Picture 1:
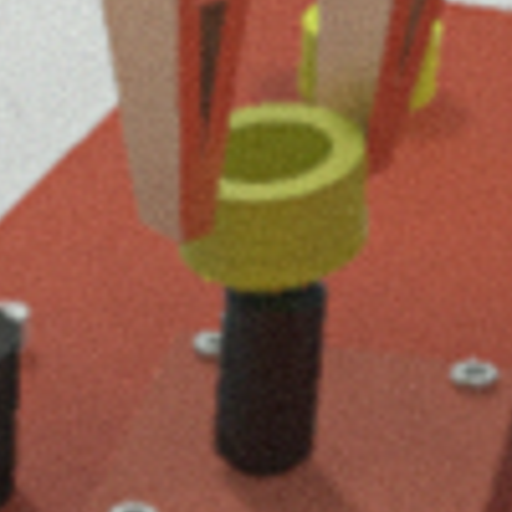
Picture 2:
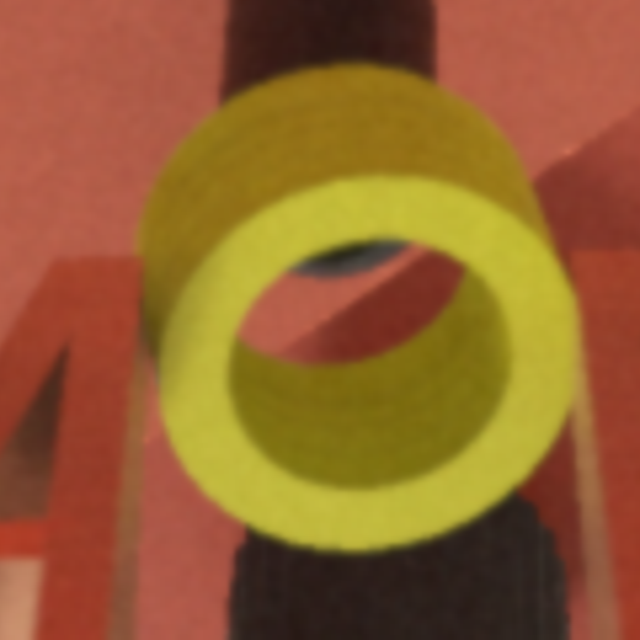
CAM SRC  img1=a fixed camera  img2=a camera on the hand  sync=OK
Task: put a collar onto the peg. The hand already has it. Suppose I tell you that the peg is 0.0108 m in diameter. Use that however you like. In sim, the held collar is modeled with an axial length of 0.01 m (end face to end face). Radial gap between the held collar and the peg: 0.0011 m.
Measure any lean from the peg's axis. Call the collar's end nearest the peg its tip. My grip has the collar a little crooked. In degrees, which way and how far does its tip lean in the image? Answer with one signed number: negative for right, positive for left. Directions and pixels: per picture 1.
-7.2°
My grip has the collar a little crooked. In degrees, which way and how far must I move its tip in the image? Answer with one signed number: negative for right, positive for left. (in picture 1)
7.2°
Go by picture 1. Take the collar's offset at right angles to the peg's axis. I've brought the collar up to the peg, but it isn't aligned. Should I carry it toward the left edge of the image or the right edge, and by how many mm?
The right edge, 0.7 mm
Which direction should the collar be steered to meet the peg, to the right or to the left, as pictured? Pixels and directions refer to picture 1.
It should be steered to the right.
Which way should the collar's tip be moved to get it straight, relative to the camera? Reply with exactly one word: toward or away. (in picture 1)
toward
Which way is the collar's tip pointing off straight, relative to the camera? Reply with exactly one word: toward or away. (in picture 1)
away
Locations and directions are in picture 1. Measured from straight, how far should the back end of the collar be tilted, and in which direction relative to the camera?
6.2°, away from the camera
